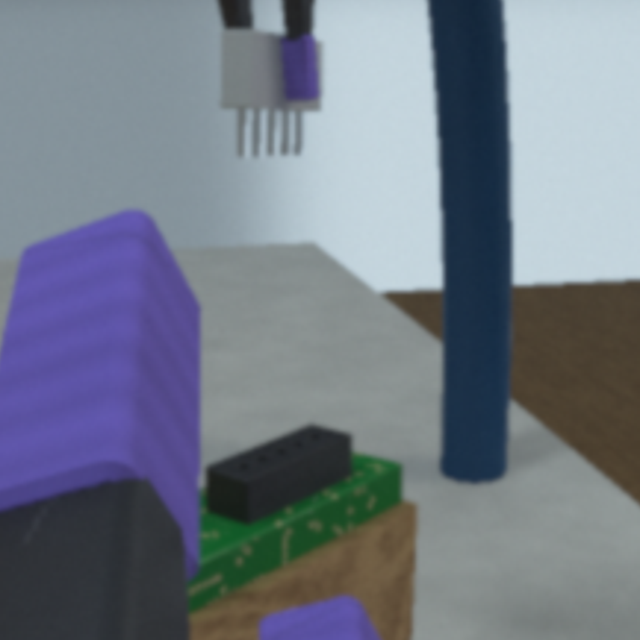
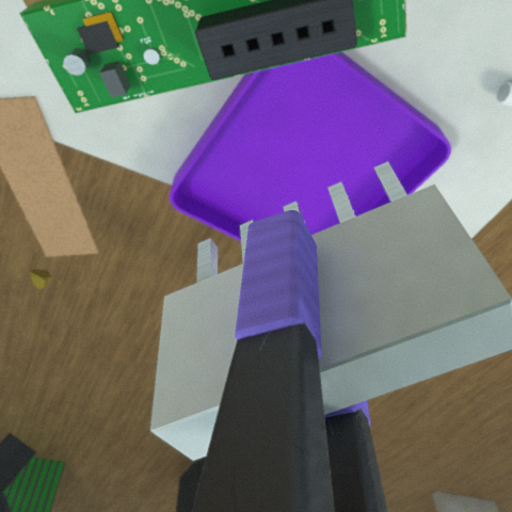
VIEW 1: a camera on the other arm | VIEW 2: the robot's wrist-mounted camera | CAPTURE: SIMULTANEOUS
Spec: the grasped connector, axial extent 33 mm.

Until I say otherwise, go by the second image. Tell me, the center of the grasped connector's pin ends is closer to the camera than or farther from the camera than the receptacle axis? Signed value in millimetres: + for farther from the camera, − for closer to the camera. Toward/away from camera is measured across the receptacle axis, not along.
0.1
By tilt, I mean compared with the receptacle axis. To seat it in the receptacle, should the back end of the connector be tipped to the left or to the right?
left
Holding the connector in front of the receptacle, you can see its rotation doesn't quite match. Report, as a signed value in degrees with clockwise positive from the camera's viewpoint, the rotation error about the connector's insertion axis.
-11 degrees
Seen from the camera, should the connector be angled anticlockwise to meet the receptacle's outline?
No
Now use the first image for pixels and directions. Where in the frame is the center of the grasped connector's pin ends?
(272, 156)
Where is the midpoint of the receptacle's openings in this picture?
(281, 449)
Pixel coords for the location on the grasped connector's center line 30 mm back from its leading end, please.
(274, 46)
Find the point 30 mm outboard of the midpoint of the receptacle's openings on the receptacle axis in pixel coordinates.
(279, 350)
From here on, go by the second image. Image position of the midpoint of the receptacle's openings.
(277, 39)
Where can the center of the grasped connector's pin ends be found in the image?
(292, 208)
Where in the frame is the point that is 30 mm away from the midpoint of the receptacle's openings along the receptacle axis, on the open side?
(282, 77)
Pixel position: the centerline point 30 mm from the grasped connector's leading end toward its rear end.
(328, 366)
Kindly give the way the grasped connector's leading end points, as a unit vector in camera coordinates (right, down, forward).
[-0.13, -0.61, 0.78]
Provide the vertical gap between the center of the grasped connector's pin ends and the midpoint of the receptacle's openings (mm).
85.0 mm
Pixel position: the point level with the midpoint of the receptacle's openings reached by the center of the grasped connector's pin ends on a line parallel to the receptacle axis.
(274, 39)
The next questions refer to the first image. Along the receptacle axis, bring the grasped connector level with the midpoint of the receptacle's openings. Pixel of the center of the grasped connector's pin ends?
(278, 450)
